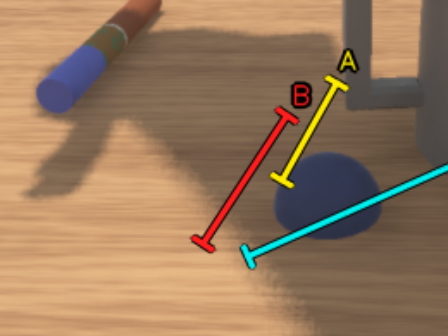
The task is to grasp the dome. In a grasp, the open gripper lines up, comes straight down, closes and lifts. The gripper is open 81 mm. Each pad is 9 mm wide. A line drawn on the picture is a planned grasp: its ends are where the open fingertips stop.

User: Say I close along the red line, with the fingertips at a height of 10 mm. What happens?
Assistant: The fingers miss it, and close on air.
